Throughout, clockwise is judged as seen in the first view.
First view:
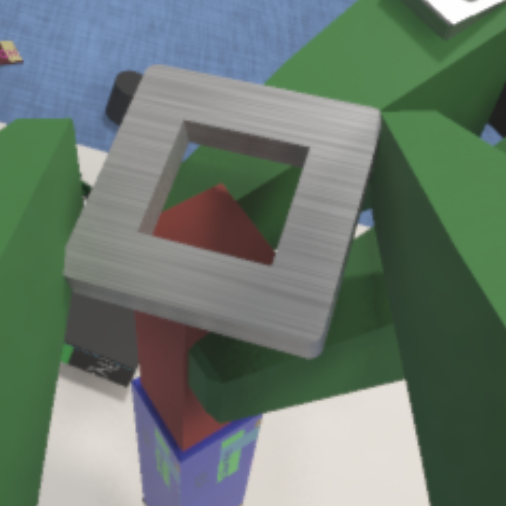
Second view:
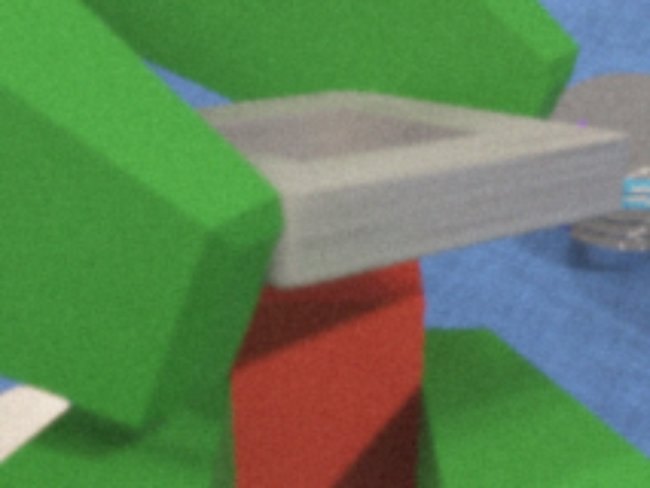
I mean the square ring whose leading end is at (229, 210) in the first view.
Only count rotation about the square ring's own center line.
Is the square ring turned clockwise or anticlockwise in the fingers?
clockwise
